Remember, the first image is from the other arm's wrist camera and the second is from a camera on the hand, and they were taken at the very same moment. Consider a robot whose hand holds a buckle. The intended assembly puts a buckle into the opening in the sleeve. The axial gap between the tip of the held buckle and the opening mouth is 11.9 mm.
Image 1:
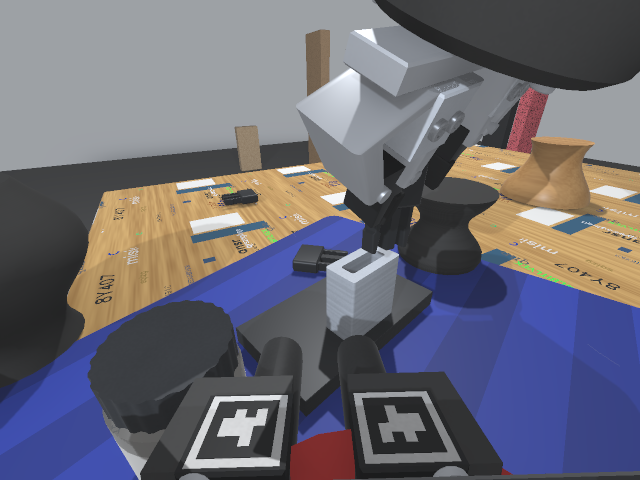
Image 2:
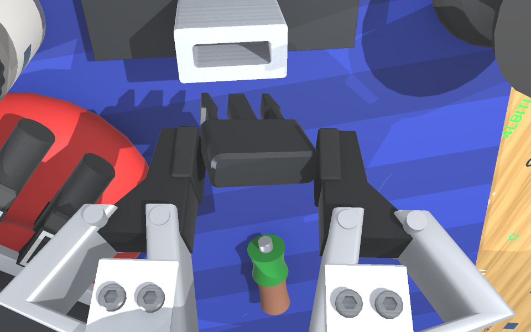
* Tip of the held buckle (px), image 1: (384, 247)
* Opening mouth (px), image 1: (363, 260)
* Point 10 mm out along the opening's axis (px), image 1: (365, 242)
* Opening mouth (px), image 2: (232, 54)
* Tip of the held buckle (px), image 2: (235, 103)
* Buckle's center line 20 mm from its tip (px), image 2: (250, 135)
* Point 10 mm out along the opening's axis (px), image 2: (234, 67)
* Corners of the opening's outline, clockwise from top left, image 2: (191, 44), (271, 40), (271, 63), (194, 67)
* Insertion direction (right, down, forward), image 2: [-0.11, -0.59, 0.80]
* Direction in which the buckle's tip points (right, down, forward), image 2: [-0.26, -0.55, 0.80]
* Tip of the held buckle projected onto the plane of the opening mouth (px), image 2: (233, 85)
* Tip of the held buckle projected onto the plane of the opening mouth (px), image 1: (381, 270)
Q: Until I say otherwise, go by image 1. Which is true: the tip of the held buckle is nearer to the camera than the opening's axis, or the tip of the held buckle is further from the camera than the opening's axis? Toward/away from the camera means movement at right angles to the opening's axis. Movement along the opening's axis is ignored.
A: Nearer
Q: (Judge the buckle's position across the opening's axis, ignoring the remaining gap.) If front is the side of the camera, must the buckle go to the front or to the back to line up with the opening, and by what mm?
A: To the back, 7 mm.
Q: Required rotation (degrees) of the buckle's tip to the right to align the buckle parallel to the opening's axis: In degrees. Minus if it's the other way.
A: 3.9
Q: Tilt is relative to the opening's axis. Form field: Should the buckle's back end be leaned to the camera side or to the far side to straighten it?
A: The back end should be leaned 8.2° to the camera side.
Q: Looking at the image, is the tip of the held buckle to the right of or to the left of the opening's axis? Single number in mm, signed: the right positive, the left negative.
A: 9
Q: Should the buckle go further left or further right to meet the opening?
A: left
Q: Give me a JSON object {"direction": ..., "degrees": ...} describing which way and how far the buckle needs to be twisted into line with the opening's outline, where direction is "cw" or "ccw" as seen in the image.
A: {"direction": "ccw", "degrees": 8.6}
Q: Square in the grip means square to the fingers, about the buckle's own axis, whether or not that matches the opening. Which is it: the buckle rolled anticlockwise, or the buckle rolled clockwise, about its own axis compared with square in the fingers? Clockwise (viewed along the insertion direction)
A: Clockwise
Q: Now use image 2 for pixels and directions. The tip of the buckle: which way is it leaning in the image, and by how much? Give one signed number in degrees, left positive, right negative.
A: 9.0°
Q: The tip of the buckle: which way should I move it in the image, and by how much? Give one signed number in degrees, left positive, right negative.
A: -9.0°
